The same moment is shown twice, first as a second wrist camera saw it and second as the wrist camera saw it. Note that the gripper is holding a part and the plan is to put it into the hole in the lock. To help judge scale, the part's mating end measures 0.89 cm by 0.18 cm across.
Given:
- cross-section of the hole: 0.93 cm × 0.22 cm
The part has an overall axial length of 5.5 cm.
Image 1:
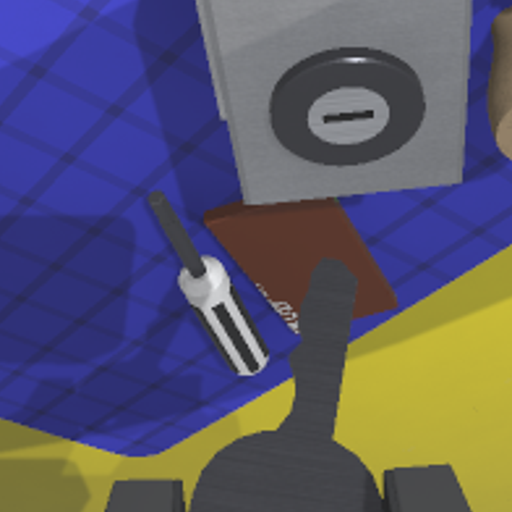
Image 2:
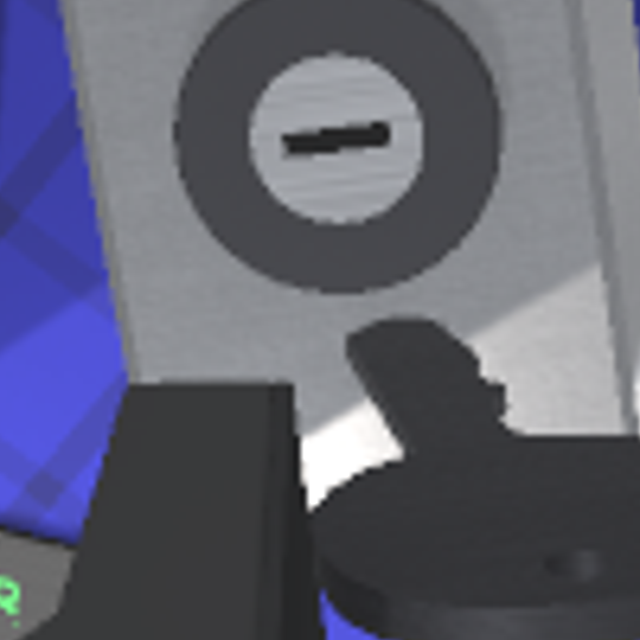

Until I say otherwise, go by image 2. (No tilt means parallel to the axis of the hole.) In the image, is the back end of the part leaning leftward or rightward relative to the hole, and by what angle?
Rightward, 12°
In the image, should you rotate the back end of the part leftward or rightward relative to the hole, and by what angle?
Leftward, 12°
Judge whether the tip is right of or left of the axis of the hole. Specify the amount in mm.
7.2 mm right
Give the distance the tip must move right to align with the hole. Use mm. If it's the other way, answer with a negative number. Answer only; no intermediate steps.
-7.2
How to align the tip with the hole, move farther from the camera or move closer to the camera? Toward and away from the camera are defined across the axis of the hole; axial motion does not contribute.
Closer
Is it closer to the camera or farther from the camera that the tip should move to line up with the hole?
Closer
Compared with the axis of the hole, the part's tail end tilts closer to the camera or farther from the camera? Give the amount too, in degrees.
4 degrees closer
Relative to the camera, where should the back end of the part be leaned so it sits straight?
Away from the camera
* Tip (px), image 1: [331, 261]
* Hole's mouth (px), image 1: [348, 116]
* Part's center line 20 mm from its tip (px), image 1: [311, 377]
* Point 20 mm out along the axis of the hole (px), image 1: [359, 203]
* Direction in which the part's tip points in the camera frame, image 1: [0.16, -0.79, 0.59]
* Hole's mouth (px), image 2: [336, 139]
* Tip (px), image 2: [400, 329]
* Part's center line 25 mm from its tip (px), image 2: [477, 439]
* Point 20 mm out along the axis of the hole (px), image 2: [322, 203]
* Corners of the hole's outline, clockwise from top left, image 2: [281, 134], [388, 120], [392, 144], [285, 158]
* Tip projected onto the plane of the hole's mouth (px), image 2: [412, 196]
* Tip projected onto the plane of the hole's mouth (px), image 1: [314, 97]
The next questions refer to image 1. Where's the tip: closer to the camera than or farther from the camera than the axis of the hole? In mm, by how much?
6.0 mm closer
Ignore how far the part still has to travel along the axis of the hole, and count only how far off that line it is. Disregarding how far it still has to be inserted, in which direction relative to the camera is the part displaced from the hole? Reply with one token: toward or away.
toward
